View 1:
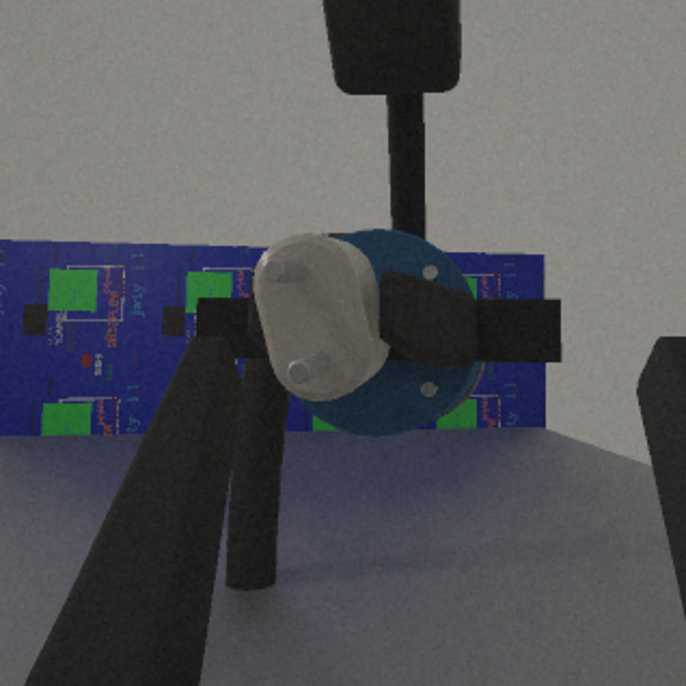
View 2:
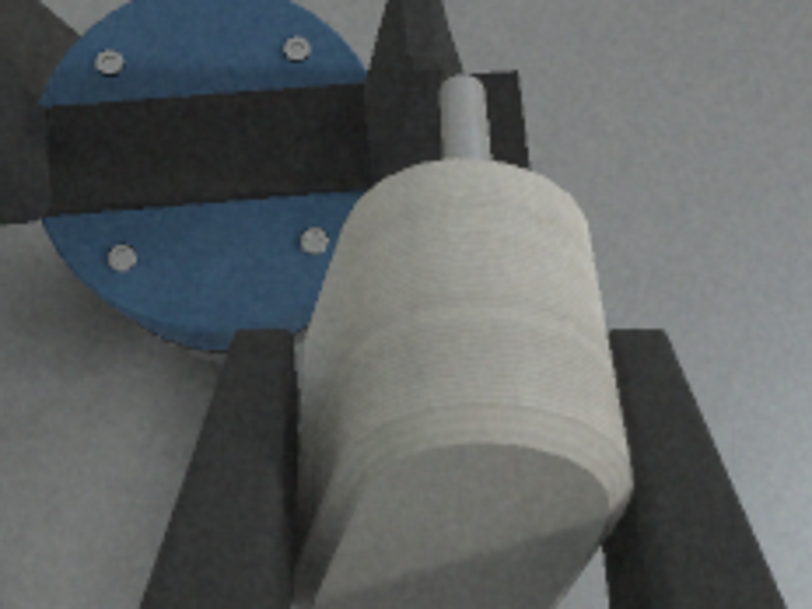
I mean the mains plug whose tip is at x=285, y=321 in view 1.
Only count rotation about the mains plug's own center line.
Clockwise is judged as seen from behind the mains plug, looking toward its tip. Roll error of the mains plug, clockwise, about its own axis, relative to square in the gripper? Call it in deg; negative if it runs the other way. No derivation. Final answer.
15
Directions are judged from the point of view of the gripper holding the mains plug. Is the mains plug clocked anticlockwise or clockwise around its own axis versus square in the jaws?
Clockwise
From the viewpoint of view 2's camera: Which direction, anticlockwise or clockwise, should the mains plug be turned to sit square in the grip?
Anticlockwise
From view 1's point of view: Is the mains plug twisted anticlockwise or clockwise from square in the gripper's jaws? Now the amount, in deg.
15 degrees anticlockwise
